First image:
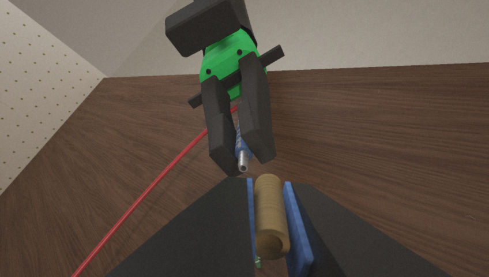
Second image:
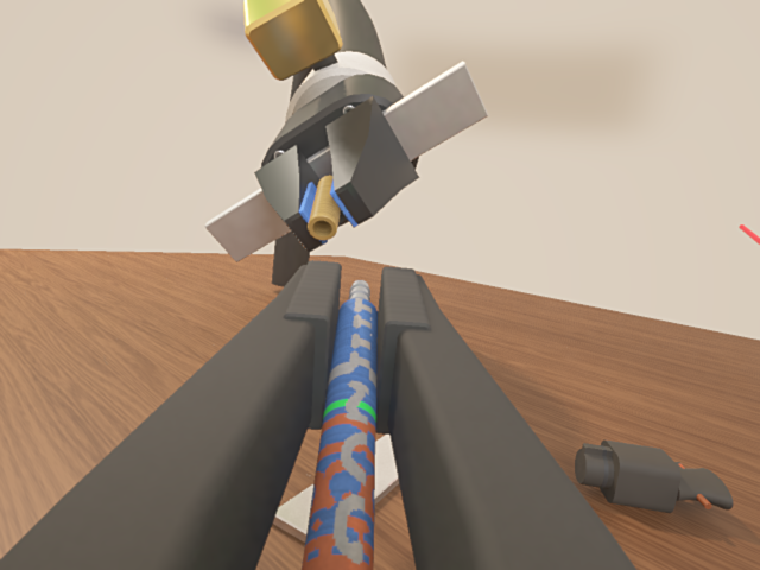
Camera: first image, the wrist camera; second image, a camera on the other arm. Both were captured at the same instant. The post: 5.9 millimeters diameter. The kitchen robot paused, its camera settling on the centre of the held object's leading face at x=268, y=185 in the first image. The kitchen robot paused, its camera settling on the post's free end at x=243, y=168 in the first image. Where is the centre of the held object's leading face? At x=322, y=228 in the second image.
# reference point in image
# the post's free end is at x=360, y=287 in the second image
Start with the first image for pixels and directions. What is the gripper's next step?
Swing the held object's tail end 4° to the right and 9° away from the viewer, pivoting on its leading end. Move the held object 10 mm to the left and 11 mm away from the viewer. Then guide it straight on.

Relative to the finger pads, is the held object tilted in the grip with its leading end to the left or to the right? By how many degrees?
6° right
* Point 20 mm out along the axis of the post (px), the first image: x=242, y=197
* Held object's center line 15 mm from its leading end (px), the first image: x=269, y=212
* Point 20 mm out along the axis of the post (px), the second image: x=363, y=254
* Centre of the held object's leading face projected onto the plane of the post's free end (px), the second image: x=311, y=267
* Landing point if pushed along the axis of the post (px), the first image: x=263, y=149
